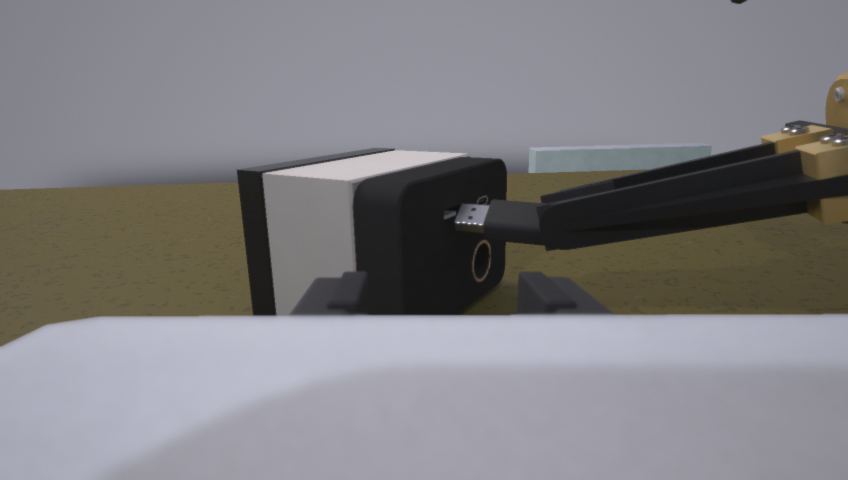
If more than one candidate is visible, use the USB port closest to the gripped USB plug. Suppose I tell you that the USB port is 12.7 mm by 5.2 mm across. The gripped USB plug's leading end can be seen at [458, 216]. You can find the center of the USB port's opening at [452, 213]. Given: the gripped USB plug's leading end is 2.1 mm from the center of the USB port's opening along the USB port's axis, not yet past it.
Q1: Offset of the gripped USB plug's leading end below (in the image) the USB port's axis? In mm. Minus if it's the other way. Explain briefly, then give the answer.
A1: Tip at [458, 216], USB port at [452, 213]
Gap along the axis ≈ 2.1 mm
Pushed straight in, it lands at [454, 216]
Its miss has a component of 2.6 px toward the bottom of the picture
Scale that way ≈ 2.52 px/mm
Offset = 2.6 / 2.52 = 1.0 mm
So: 1.0
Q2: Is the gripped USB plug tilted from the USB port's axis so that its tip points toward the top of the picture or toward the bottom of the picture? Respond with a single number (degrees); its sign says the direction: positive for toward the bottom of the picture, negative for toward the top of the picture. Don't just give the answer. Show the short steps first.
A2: Tip at [458, 216]
30 mm back along its center line: [534, 223]
If it were straight, that would be at [530, 224]
The difference has a component of 2.0 px toward the top of the picture
At about 2.67 px/mm, that's 2.0 / 2.67 = 0.7 mm
Its back end leans asin(0.7 / 30) = 1° that way, so its tip points toward the bottom of the picture
So: 1
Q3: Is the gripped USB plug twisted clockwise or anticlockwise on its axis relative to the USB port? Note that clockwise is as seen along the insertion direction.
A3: anticlockwise
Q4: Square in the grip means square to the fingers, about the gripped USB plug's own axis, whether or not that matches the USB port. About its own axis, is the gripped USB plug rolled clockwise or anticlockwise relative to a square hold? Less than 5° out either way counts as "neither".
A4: anticlockwise
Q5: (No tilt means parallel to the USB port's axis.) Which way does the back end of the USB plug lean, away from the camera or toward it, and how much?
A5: Away from the camera, 13 degrees.
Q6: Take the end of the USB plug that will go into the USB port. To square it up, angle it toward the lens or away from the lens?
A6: Away from the lens
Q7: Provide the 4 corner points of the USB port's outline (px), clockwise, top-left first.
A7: [443, 210], [459, 204], [459, 216], [444, 223]
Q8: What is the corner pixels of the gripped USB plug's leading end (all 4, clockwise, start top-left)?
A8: [461, 203], [462, 211], [455, 230], [454, 221]
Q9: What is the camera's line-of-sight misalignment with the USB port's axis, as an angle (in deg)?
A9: 61°
